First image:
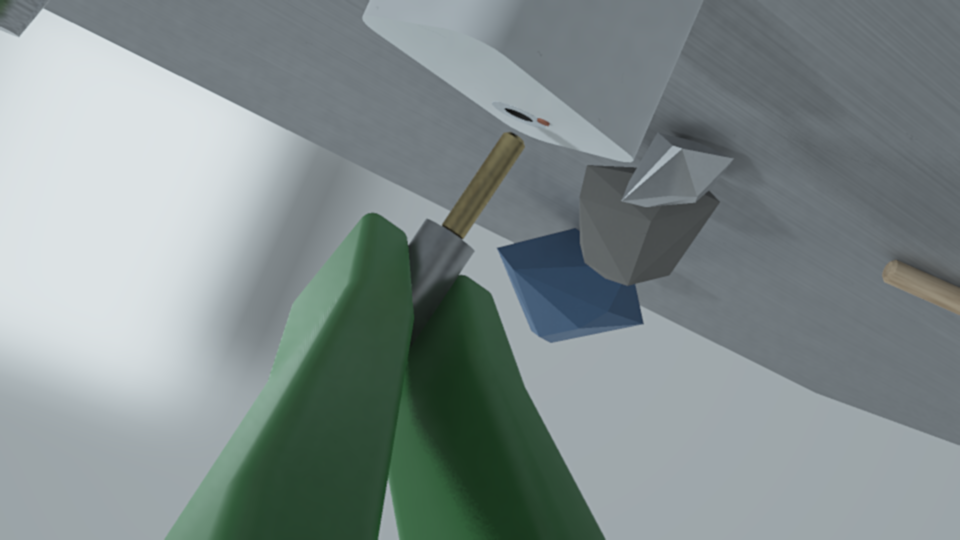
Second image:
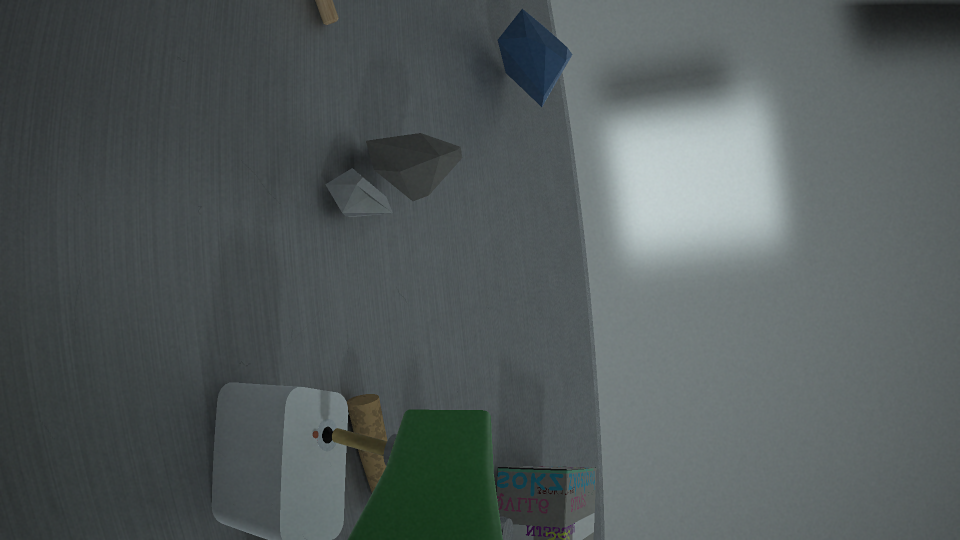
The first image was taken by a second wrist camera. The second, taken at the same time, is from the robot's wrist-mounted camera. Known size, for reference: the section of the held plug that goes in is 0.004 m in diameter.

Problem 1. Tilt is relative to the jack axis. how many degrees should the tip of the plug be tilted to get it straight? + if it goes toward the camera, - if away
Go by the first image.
+2°

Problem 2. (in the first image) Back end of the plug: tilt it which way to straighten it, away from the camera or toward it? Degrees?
Away from the camera, 2°

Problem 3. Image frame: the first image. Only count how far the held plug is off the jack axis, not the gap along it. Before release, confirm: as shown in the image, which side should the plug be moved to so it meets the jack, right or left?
Left

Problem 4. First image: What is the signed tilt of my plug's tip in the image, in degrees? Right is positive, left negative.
10°
